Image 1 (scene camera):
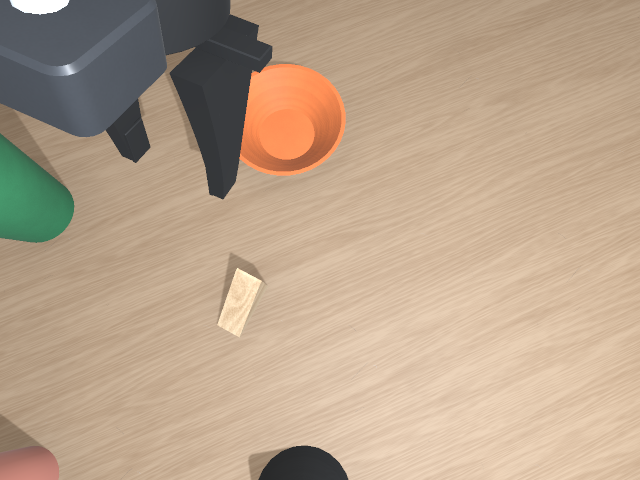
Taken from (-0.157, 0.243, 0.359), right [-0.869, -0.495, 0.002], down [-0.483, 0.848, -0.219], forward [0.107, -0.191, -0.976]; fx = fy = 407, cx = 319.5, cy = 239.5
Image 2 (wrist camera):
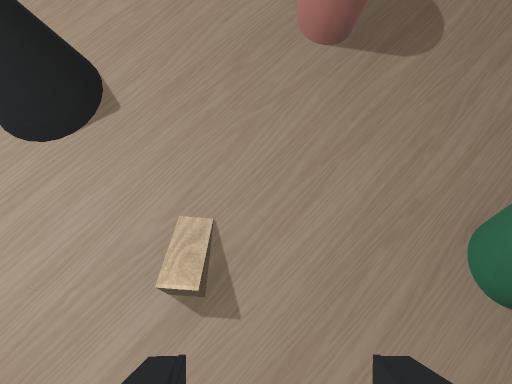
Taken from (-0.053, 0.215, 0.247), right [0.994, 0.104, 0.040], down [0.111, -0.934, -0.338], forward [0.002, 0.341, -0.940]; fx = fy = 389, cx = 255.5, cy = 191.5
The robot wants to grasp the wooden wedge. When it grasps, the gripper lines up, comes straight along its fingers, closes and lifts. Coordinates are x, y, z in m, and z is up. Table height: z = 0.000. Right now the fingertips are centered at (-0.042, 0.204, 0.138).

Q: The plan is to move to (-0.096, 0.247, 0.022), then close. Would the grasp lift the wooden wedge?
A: Yes

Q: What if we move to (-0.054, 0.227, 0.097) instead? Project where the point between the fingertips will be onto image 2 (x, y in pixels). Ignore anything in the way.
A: (241, 298)

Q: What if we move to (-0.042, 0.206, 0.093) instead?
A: (267, 362)
